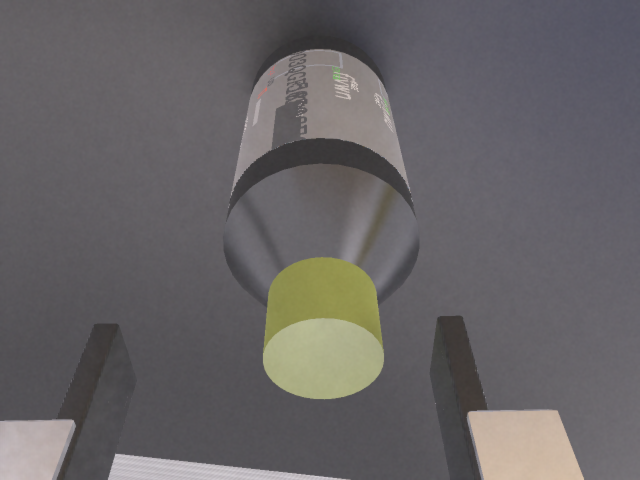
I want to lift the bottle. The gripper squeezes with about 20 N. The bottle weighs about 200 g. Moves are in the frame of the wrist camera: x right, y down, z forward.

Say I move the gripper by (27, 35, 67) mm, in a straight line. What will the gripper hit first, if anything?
Nothing

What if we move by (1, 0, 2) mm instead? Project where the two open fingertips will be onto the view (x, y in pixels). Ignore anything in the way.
(136, 351) and (437, 345)
